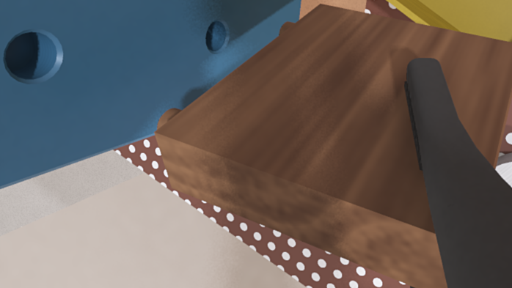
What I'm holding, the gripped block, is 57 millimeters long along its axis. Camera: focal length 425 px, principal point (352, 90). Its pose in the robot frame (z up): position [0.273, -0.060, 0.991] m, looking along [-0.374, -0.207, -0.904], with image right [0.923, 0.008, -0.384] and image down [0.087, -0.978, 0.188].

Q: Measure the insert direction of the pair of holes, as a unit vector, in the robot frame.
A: [-0.99, 0.14, 0.00]
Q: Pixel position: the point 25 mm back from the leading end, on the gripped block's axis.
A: (337, 99)
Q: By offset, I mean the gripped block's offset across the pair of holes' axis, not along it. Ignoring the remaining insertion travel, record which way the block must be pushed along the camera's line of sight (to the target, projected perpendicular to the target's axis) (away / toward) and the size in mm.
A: Toward, 16.3 mm
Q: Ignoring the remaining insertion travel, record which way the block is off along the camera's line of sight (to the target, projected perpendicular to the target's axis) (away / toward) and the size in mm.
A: Away, 16.3 mm
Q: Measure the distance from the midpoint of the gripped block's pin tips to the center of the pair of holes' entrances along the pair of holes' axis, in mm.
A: 9.6
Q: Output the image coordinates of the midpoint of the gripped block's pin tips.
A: (235, 70)
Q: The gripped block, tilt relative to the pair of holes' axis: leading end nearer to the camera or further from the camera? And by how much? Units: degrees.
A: 1 degree nearer
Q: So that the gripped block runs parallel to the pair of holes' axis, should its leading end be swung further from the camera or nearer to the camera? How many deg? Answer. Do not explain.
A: 1 degree further
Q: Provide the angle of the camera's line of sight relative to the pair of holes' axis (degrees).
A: 44
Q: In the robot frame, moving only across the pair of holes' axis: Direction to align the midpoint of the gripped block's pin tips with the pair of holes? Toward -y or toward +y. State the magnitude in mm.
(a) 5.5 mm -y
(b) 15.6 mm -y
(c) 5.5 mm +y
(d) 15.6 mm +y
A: c
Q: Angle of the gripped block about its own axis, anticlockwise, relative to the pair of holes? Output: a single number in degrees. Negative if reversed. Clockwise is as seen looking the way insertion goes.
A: +20
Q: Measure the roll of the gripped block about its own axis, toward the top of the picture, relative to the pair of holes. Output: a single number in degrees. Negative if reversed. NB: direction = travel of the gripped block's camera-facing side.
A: -20
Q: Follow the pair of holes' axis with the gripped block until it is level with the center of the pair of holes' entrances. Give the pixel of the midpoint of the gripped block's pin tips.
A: (201, 62)
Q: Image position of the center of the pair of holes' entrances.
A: (147, 44)
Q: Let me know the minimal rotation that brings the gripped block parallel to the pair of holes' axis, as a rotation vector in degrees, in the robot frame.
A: [0, -1, 2]
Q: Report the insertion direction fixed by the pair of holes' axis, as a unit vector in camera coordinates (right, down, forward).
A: [-0.91, -0.22, 0.34]
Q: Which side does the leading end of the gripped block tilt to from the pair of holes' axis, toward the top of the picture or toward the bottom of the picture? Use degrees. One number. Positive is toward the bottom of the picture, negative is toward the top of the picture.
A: -1
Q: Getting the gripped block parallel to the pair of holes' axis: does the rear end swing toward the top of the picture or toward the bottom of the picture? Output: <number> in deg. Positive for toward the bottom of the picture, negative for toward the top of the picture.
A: -1
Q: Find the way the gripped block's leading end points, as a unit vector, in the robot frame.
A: [-0.99, 0.17, 0.01]
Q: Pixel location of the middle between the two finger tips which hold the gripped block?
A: (416, 114)
